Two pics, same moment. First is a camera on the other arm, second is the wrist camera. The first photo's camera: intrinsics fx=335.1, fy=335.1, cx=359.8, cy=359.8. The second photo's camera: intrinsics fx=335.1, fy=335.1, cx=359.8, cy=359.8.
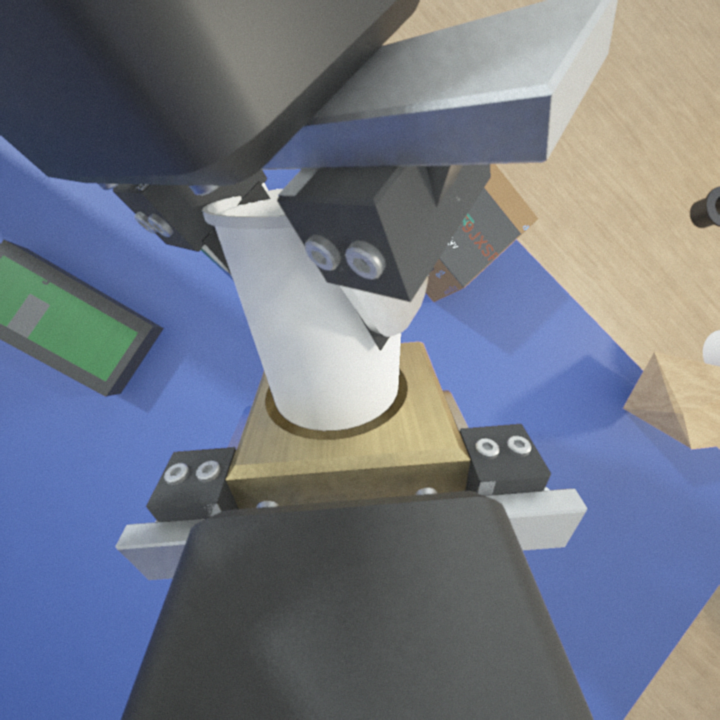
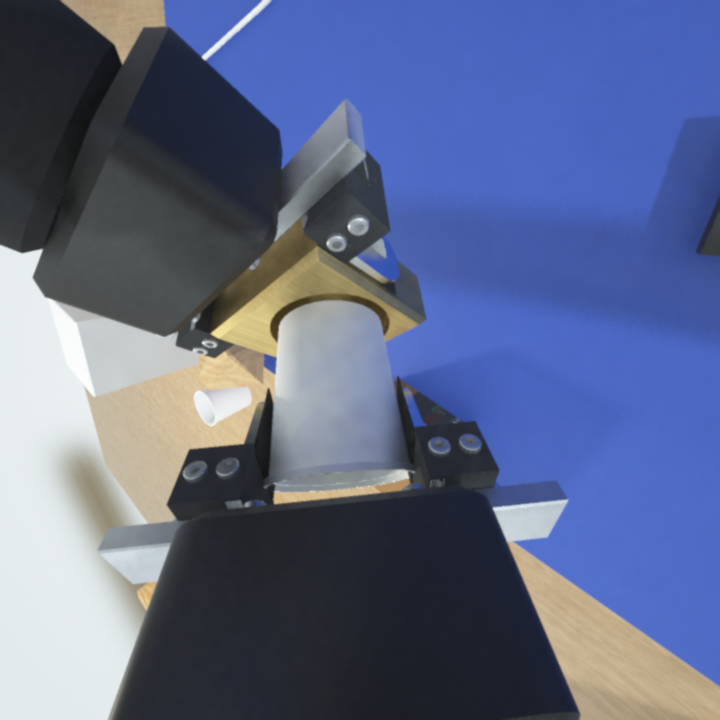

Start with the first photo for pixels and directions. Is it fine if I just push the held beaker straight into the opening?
Yes. It's lined up and straight, so slide it straight in.
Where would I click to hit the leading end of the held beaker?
(336, 386)
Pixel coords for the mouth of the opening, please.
(336, 387)
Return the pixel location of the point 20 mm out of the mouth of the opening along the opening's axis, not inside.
(329, 332)
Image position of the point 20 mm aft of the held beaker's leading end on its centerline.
(328, 331)
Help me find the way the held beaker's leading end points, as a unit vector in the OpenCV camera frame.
[0.07, 0.83, 0.55]
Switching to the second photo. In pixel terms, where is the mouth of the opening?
(330, 330)
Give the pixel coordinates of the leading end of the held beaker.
(330, 330)
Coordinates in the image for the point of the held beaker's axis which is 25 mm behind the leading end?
(335, 391)
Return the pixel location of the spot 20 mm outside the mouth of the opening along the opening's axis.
(334, 377)
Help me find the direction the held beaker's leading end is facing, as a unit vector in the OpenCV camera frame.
[-0.10, -0.89, 0.44]
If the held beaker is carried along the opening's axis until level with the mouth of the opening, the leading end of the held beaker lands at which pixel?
(330, 330)
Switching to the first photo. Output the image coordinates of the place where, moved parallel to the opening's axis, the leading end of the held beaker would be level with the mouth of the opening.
(336, 387)
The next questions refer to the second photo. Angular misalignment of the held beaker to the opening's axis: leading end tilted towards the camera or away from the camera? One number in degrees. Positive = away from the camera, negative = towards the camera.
0
